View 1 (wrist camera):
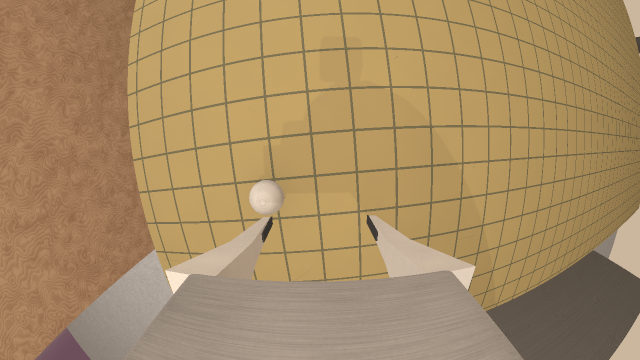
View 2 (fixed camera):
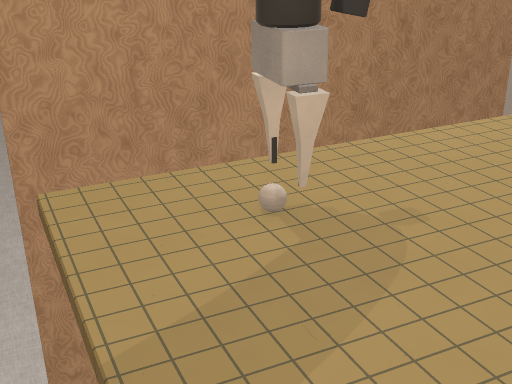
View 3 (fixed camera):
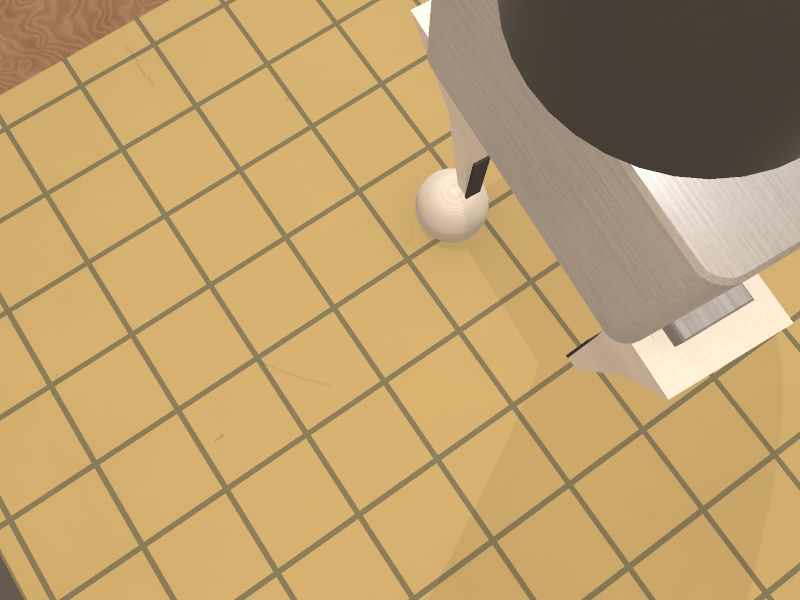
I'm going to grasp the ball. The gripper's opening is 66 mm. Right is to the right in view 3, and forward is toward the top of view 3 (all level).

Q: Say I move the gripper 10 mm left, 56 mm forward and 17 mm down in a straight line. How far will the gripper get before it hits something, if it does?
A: All the way
